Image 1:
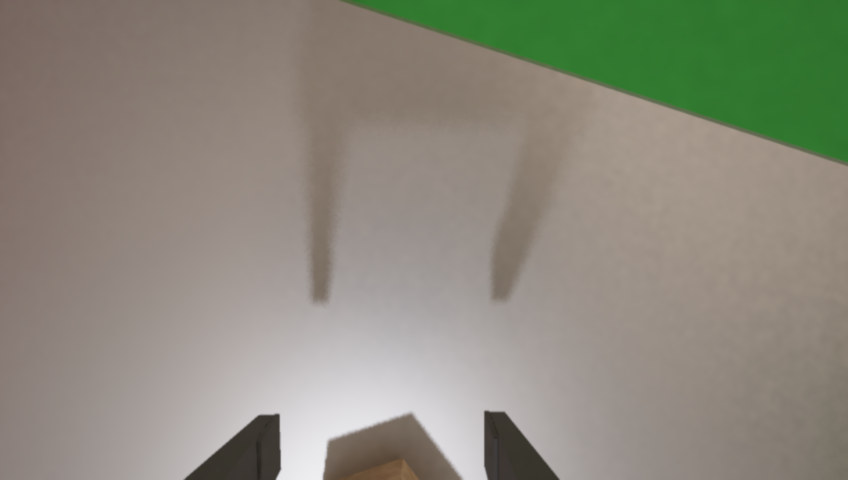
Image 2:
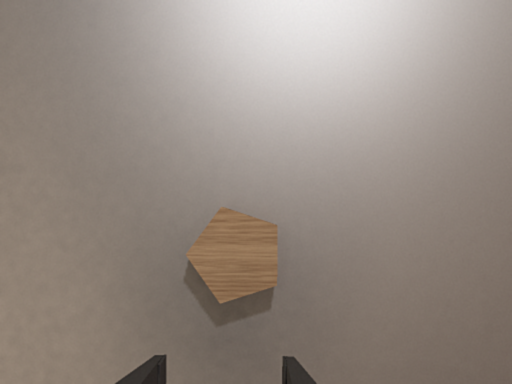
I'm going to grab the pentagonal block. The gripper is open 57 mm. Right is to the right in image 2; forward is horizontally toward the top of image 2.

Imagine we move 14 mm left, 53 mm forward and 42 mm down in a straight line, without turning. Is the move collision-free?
No.
